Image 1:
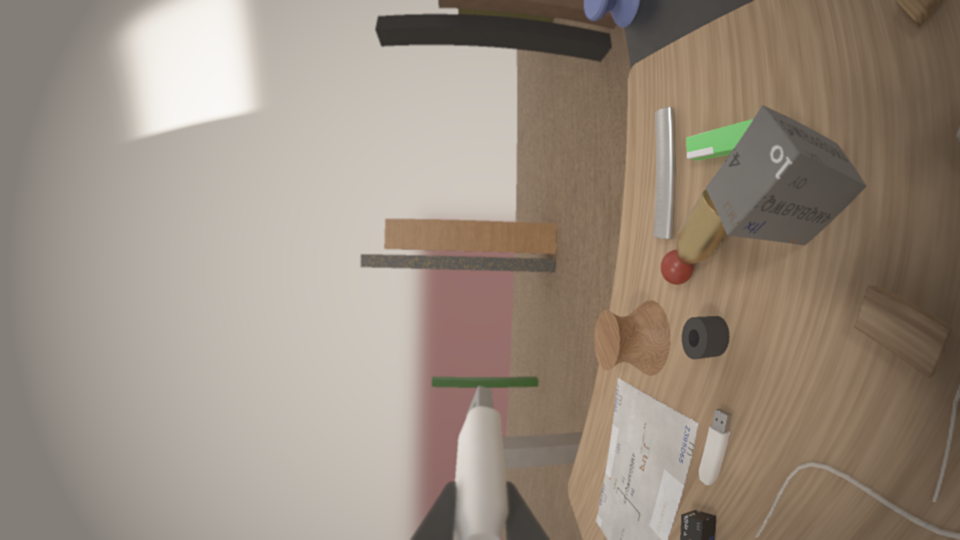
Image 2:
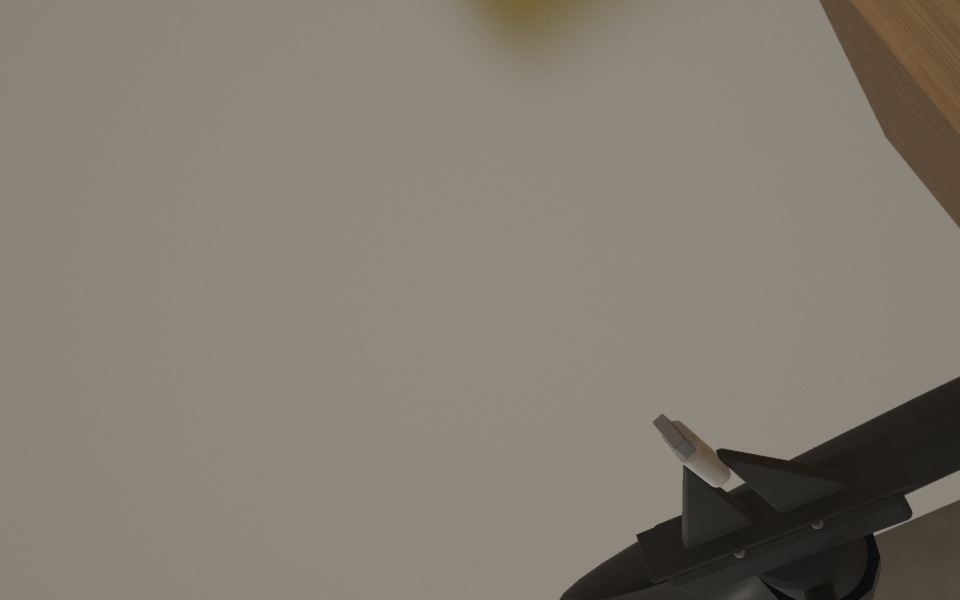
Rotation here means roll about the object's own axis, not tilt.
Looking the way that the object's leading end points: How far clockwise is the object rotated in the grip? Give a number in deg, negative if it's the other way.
18
